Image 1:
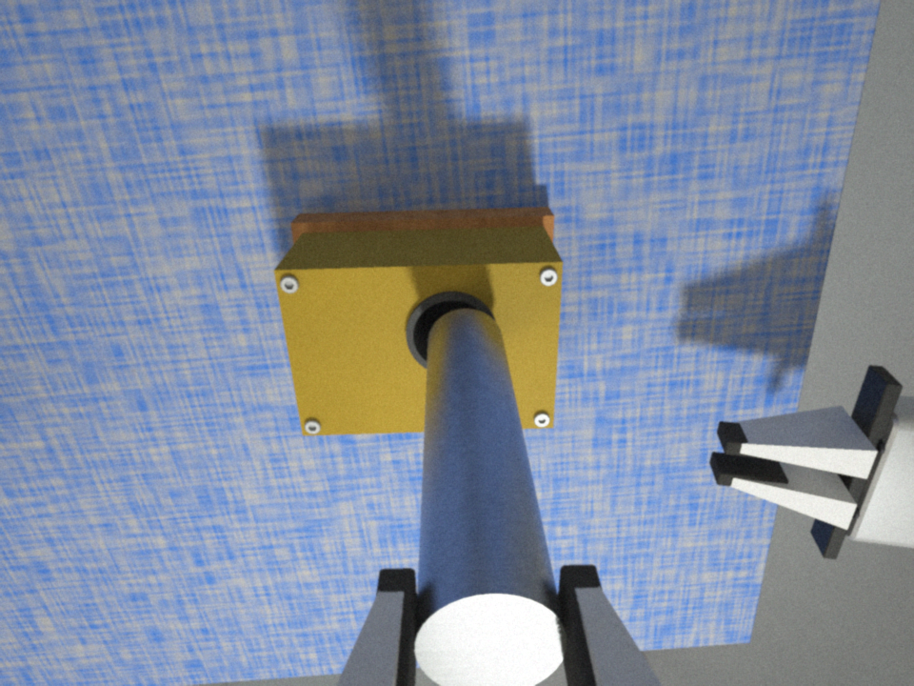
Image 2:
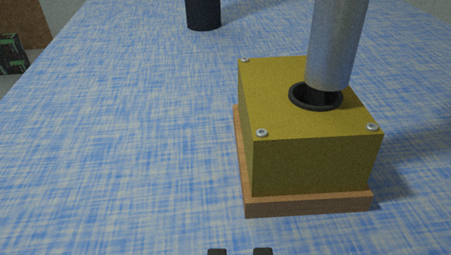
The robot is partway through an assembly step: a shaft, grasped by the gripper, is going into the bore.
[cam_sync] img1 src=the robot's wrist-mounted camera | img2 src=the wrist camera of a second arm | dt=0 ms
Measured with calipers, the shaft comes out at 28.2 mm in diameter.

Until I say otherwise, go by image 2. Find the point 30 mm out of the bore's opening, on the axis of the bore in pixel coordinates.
[322, 52]
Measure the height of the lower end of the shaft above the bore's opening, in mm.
13.1 mm
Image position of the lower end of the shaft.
[325, 79]
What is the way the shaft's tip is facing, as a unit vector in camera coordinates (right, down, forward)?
[0.03, 0.79, 0.61]
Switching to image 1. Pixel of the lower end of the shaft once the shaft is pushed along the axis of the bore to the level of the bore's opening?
[464, 328]
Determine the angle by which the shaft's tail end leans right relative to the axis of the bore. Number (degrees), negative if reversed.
0.5
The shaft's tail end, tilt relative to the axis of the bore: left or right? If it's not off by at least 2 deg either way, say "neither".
neither
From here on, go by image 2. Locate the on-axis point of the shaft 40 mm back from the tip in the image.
[338, 17]
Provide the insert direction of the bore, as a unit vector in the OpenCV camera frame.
[0.03, 0.79, 0.61]
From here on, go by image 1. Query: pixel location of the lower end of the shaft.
[465, 343]
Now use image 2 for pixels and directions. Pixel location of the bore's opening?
[315, 93]
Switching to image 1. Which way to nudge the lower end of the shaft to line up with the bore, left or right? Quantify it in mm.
Left, 5.1 mm
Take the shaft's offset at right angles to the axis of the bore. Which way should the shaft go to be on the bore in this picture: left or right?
left
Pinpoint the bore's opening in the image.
[451, 336]
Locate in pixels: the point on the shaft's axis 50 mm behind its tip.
[471, 418]
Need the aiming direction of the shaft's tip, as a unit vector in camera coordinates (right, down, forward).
[-0.03, -0.44, 0.90]
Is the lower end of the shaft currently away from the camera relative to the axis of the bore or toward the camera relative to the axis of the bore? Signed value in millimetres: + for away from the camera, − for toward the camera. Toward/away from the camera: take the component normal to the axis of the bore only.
-3.3
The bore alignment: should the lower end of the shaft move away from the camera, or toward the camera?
Away
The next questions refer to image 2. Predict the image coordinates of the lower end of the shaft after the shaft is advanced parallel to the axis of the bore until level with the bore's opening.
[322, 97]
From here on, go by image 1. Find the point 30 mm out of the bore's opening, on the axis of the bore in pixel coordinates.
[452, 374]
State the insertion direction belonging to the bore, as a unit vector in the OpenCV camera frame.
[-0.02, -0.45, 0.89]
